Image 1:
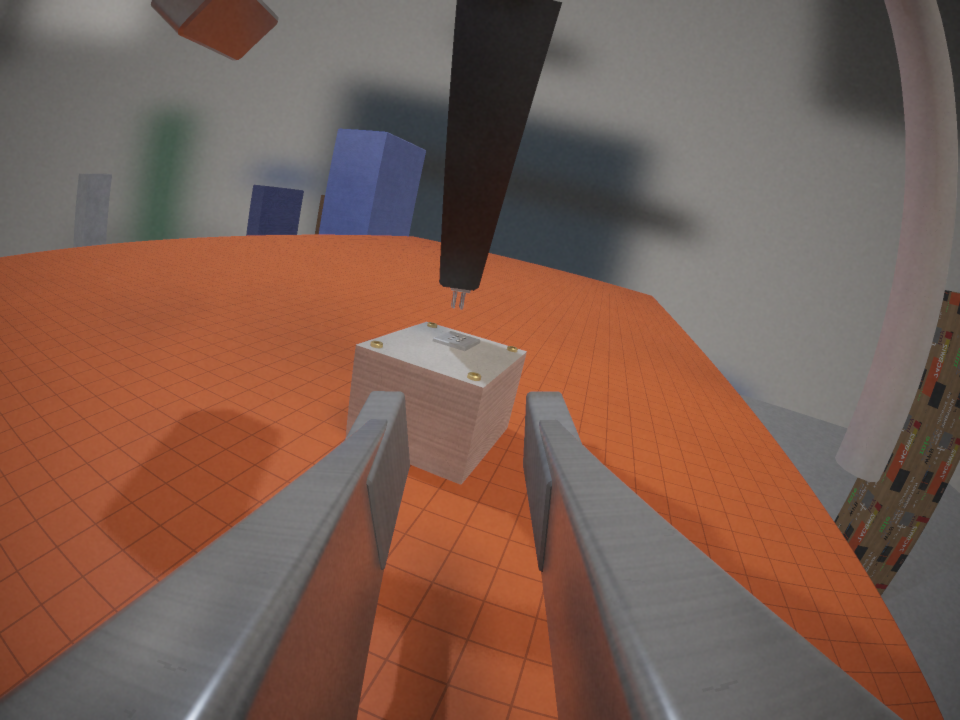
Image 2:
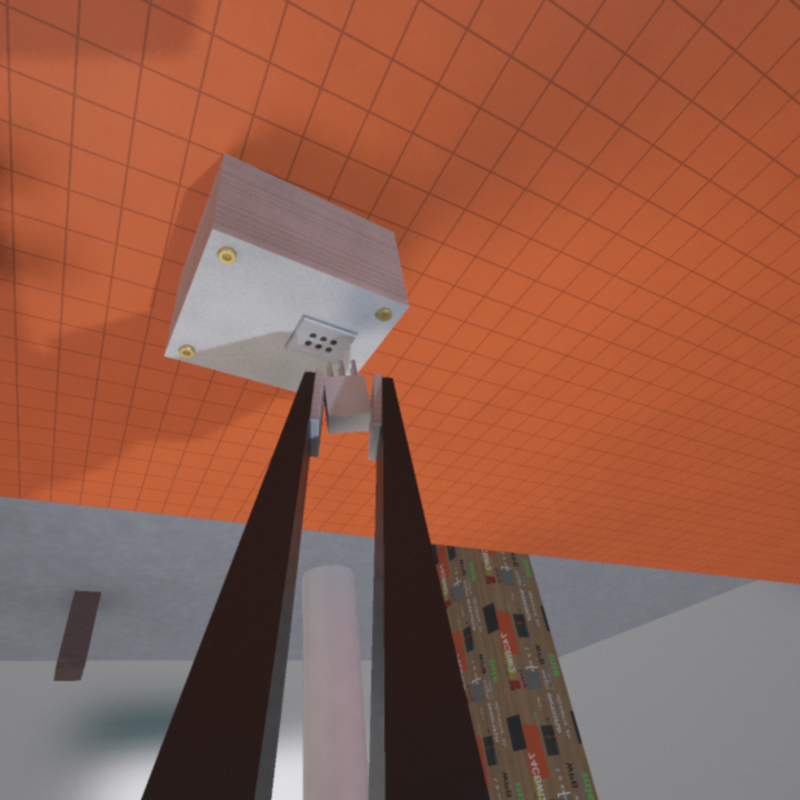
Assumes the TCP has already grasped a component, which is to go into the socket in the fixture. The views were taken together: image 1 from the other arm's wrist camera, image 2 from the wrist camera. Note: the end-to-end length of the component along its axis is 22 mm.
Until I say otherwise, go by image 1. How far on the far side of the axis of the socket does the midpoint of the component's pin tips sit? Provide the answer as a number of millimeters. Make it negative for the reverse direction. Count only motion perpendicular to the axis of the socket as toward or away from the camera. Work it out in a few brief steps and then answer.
Image 1: tip at (456, 307), socket at (457, 338)
Image 2: tip at (340, 365), socket at (321, 343)
Let g be the gap along the axis, d the offset away from image 1's camera, and s the offset to the right in image 1
s ≈ -3.0 mm
In image 1 it looks 12.8 mm out along the axis: 0.97 g + 0.26 d = 12.8
In image 2 it looks 5.4 mm across the axis (right is positive): 0.99 d - 0.12 s = 5.4
Solving: g = 11.8 mm, d = 5.1 mm
Answer: 5.1
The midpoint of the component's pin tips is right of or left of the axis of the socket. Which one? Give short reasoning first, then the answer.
Tip at (456, 307), socket at (457, 338)
Gap along the axis ≈ 11.9 mm
Pushed straight in, it lands at (451, 334)
Its miss has a component of 7.1 px left
Scale that way ≈ 2.35 px/mm
Offset = 7.1 / 2.35 = 3.0 mm
Answer: Left
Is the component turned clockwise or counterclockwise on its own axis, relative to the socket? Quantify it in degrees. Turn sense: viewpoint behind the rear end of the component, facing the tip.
Counterclockwise, 25 deg
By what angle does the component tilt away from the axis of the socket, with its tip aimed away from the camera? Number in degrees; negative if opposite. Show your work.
If it were straight, the component would be seen about 79° from end-on
It's seen about 82° from end-on
Its rear end leans 82 - 79 = 3° away from the camera, so its tip points toward the camera
Answer: -3
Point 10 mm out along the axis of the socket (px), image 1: (462, 315)
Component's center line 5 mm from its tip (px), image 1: (458, 295)
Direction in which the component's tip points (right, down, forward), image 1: [-0.19, 0.95, 0.25]
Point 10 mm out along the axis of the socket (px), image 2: (322, 367)
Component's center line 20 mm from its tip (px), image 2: (348, 419)
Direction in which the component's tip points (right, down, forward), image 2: [-0.17, -0.78, 0.61]
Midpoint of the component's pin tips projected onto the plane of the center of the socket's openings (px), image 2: (338, 337)
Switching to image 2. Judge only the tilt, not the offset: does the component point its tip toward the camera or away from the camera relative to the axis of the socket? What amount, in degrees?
Away, 1 deg
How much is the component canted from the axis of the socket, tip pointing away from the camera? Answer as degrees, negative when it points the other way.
1
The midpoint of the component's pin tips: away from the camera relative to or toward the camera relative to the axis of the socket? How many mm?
Toward, 2.2 mm
